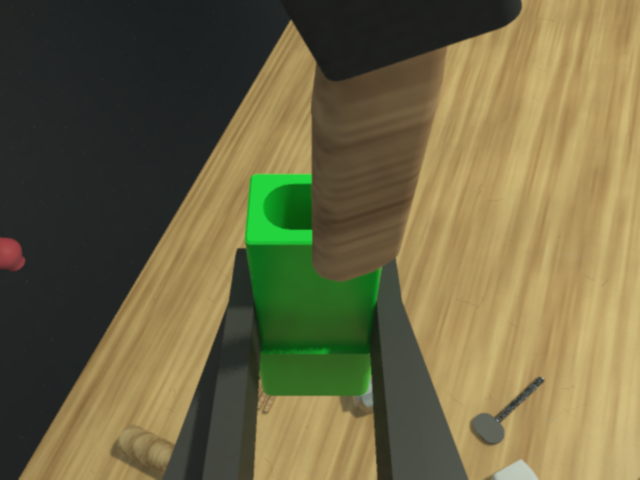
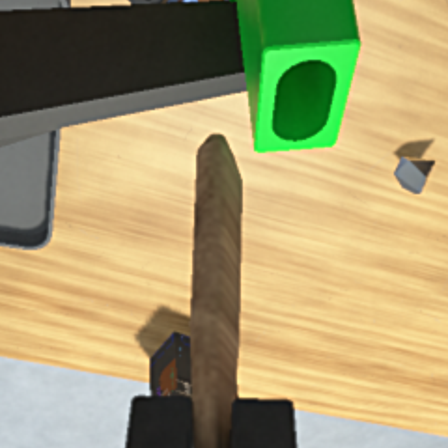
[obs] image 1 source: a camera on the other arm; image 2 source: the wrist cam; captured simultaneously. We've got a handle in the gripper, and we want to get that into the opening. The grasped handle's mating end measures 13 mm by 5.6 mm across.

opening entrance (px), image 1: (315, 206)
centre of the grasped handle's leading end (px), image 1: (354, 266)
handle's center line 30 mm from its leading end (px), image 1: (372, 131)
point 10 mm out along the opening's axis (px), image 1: (315, 163)
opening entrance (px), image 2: (303, 103)
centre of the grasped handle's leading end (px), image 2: (220, 149)
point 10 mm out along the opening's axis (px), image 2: (310, 153)
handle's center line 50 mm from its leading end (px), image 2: (213, 417)
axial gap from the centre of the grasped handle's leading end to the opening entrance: 2.8 mm
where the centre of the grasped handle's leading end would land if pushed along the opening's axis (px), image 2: (219, 135)
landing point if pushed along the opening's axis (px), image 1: (353, 277)
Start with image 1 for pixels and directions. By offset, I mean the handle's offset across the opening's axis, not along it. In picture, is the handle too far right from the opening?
Yes
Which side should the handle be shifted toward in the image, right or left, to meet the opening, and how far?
Left, 6.5 mm
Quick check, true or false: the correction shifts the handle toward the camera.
False
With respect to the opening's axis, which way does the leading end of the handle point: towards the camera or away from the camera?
away
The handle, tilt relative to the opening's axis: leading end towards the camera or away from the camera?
away
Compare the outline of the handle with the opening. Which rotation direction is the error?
Counterclockwise
